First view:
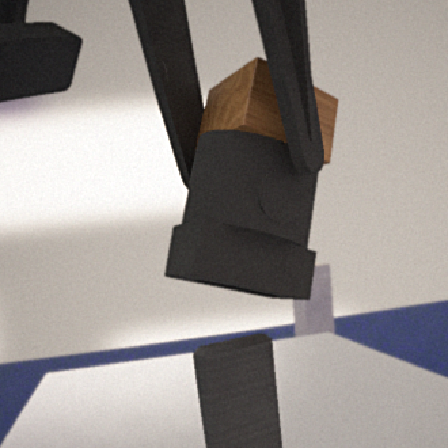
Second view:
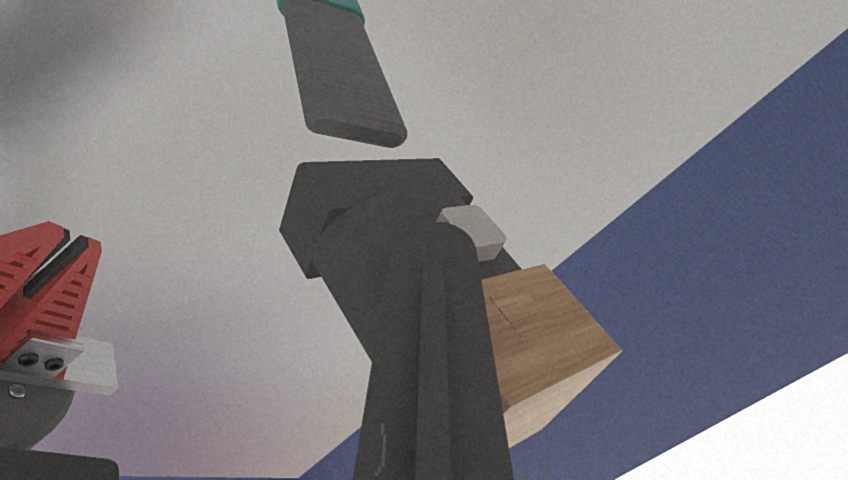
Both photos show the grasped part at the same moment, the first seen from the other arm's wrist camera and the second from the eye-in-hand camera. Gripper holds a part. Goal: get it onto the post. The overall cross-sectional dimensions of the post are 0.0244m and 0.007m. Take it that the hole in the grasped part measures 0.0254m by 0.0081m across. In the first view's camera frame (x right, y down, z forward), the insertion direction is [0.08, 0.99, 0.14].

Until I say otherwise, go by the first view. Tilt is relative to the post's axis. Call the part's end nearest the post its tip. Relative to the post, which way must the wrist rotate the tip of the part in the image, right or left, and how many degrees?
Right, 15 degrees
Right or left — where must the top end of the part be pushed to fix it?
It must be pushed to the left.
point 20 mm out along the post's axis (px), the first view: (225, 267)
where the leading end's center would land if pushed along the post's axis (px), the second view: (352, 152)
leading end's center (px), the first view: (237, 288)
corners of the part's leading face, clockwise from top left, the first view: (162, 276), (192, 275), (311, 300), (272, 298)
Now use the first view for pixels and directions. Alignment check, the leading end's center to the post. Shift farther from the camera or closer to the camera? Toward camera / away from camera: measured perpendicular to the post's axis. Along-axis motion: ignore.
farther
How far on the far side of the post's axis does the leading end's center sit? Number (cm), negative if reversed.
-0.48
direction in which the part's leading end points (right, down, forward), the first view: [-0.15, 0.99, -0.07]
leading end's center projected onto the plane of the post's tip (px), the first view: (243, 342)
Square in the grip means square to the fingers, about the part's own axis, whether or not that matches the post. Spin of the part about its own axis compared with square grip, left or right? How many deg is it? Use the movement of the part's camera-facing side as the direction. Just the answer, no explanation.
left, 23°
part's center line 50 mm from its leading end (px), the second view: (503, 385)
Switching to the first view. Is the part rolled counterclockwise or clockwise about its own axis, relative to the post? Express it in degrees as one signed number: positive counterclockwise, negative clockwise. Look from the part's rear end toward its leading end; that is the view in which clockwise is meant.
0
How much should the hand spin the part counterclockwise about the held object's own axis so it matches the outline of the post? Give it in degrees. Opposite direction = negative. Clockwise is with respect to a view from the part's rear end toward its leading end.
0
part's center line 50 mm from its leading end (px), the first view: (268, 114)
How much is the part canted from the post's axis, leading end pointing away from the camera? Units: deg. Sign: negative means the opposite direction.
-10
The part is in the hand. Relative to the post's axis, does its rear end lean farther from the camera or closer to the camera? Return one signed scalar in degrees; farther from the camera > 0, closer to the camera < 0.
10
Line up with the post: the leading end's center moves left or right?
left
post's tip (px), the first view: (232, 340)
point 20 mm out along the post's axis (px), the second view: (377, 190)
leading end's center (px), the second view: (364, 192)
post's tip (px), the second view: (359, 132)
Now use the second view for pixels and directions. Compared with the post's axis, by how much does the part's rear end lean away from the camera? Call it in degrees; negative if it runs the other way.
8
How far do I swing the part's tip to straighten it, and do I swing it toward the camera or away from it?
8°, away from the camera
